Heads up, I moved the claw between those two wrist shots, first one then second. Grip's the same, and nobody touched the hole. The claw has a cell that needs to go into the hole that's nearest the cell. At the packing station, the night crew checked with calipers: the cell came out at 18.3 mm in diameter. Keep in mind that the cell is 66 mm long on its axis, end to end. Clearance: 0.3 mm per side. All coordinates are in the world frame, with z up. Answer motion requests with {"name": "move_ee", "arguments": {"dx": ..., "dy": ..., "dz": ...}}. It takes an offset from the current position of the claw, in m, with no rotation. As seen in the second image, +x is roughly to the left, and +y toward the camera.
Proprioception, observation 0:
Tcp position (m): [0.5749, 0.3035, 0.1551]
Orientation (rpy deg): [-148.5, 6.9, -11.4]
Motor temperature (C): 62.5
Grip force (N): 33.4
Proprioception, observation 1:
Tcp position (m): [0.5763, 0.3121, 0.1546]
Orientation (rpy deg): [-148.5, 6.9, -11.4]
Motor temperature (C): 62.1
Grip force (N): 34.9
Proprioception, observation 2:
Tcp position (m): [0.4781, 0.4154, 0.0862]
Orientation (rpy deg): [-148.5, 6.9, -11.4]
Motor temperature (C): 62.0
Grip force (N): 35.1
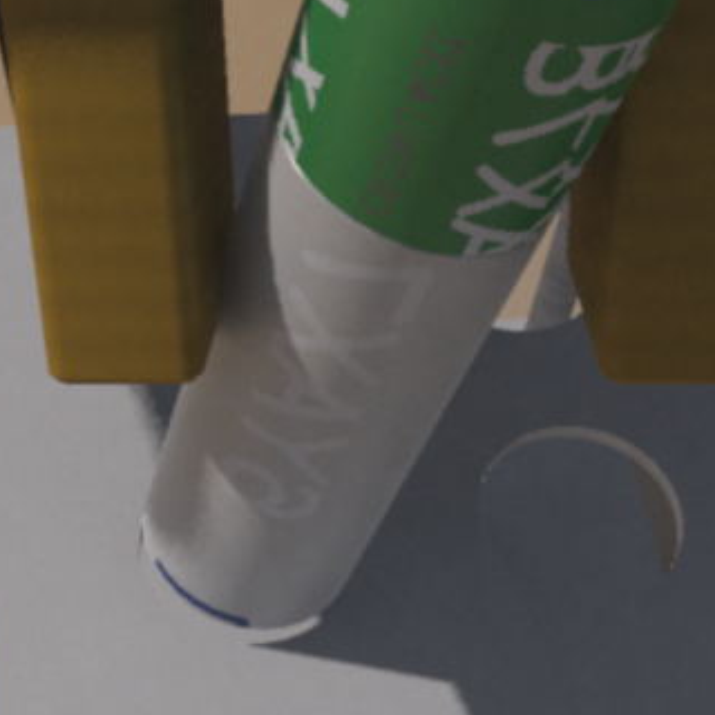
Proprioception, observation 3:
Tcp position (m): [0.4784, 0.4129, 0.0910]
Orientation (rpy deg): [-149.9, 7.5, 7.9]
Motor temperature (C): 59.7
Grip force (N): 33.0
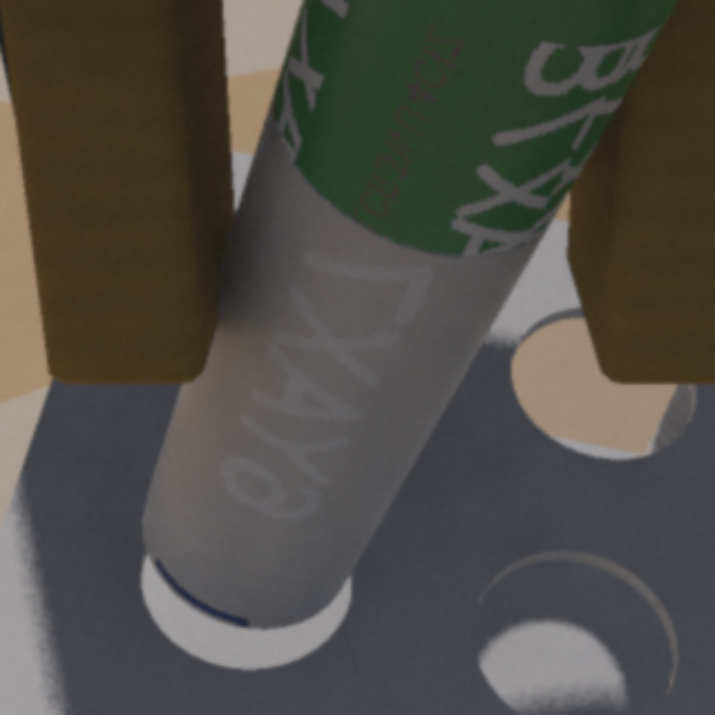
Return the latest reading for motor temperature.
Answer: 59.7 C
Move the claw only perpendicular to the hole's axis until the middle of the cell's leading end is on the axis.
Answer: {"name": "move_ee", "arguments": {"dx": -0.0002, "dy": -0.0001, "dz": 0.0000}}
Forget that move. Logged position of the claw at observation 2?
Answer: [0.4781, 0.4154, 0.0862]
